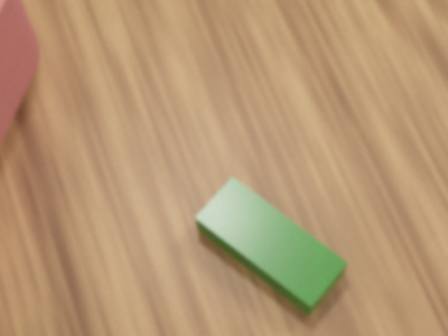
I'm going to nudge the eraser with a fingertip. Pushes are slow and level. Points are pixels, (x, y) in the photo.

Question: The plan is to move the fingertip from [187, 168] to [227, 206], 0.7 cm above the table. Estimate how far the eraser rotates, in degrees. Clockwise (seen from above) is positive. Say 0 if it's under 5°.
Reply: 0
